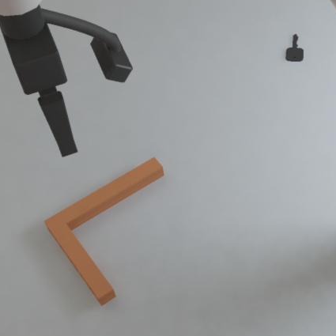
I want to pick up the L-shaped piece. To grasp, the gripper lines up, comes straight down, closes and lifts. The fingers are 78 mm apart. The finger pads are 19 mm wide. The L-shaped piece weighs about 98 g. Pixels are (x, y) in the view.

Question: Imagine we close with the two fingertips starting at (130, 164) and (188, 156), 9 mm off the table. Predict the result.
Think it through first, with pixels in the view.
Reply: Way in: clear.
The fingers overlap it by 11 mm from their tips.
They only catch its edge, so the first finger pushes it aside.
Answer: A finger catches its edge, and pushes it aside.
